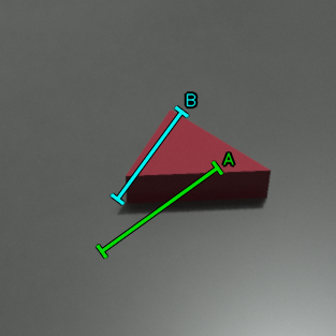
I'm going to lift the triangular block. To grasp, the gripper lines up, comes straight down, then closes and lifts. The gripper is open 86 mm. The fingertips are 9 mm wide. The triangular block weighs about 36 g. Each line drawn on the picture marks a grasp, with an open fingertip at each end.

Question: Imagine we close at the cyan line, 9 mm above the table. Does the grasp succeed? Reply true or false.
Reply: true
